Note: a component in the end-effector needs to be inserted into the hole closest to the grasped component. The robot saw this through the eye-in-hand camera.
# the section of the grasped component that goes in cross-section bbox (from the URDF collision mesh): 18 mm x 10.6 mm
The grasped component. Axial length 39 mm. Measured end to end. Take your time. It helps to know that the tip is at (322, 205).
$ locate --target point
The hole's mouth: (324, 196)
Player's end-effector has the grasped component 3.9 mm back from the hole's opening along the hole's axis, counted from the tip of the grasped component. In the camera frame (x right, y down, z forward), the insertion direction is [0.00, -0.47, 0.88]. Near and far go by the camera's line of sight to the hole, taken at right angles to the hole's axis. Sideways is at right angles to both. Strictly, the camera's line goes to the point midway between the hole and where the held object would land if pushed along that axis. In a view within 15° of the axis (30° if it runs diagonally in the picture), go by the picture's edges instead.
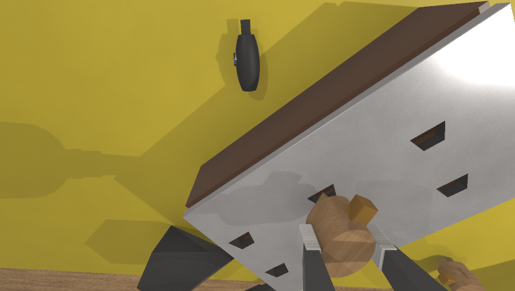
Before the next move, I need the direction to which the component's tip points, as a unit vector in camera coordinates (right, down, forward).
[-0.04, -0.39, 0.92]

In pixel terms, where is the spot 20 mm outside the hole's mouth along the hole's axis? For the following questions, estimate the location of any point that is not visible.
(333, 219)

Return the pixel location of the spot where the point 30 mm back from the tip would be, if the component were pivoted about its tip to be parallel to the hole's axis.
(336, 244)

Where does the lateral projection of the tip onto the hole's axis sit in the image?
(326, 200)

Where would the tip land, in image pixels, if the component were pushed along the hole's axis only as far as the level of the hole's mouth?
(321, 201)

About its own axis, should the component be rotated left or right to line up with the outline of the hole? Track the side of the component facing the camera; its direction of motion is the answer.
Right

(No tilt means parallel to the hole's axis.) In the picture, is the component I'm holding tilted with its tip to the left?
Yes

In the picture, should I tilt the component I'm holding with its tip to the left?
No

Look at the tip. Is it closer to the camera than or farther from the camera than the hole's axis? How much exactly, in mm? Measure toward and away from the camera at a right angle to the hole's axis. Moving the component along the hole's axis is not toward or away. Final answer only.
Farther, 2.7 mm

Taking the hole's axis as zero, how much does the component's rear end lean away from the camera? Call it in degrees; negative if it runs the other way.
-4
